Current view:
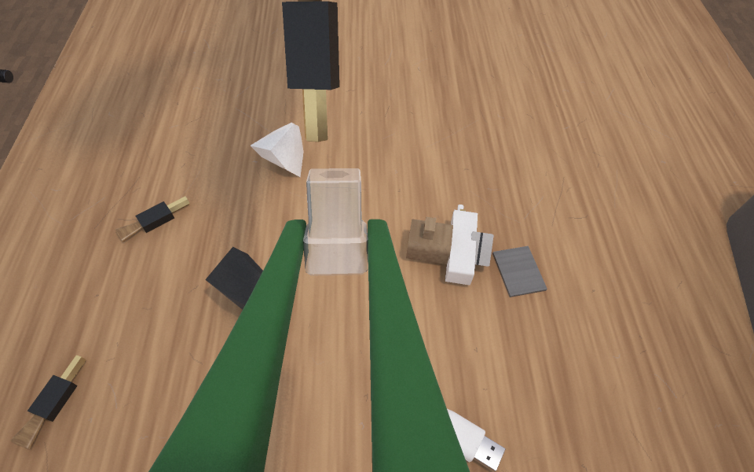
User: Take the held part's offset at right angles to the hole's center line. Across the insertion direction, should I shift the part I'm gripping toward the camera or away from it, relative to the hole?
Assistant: I should shift it toward the camera.

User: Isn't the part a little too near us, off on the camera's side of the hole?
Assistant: No

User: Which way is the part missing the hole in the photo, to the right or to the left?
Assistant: It's missing it to the left.

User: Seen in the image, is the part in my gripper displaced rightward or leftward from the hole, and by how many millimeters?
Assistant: Leftward, 4.1 mm
